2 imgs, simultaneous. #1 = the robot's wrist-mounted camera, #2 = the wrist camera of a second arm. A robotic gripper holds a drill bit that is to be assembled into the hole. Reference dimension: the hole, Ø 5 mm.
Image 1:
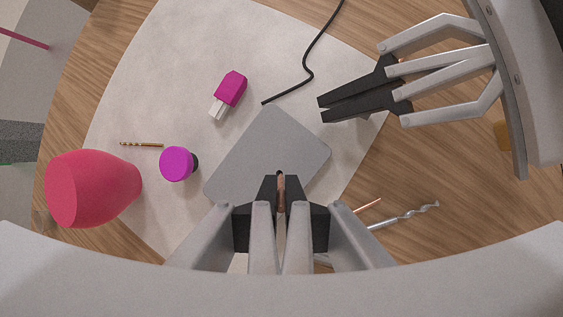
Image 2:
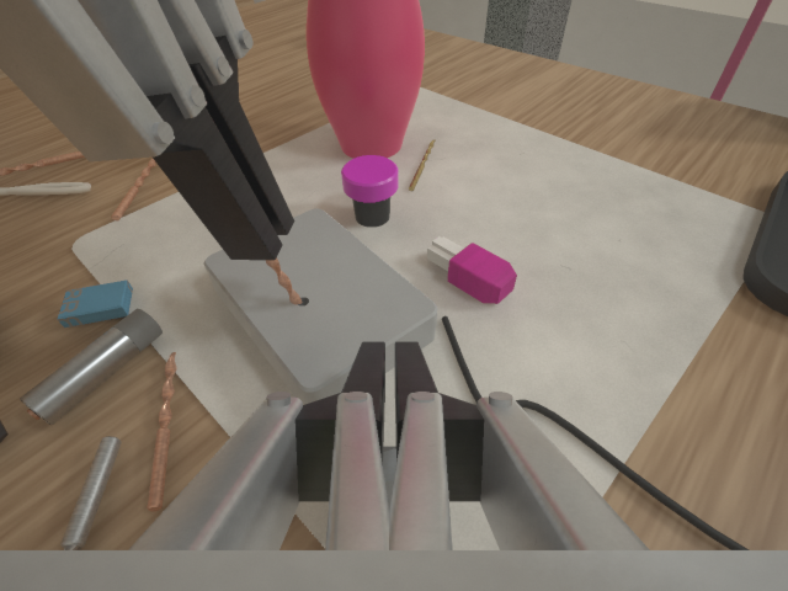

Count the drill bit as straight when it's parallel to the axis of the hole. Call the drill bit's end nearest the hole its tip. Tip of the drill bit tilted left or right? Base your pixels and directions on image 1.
Left

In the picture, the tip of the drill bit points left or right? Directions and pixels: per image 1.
left

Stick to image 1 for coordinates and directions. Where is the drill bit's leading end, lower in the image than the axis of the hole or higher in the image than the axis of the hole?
Lower

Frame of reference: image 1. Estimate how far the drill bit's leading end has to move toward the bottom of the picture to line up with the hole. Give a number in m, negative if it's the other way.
-0.002

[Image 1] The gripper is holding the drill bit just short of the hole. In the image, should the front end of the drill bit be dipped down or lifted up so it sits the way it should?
down

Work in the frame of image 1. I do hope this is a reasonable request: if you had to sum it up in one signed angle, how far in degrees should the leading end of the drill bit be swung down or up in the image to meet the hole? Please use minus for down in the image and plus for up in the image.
-10.3°

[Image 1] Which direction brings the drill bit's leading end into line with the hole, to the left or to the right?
Left

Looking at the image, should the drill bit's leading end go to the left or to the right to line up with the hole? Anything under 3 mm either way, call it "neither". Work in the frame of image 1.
neither
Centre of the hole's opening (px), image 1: x=279, y=173
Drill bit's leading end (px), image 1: x=281, y=176
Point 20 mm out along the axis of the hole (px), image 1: x=275, y=175
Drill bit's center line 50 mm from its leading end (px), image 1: x=281, y=200
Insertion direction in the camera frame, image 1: [0.10, -0.02, 0.99]
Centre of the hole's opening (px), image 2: x=303, y=301
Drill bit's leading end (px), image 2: x=297, y=302
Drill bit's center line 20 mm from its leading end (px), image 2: x=276, y=268
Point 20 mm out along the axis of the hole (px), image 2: x=294, y=264
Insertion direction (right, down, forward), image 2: [0.02, 0.67, 0.74]
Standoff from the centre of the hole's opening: 0.001 m
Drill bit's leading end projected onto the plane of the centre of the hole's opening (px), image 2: x=297, y=303
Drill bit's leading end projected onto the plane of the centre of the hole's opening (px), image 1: x=281, y=175

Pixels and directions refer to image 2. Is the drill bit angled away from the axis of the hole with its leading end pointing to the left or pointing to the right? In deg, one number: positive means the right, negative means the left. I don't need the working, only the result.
11.9

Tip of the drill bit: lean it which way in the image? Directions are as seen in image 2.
Left
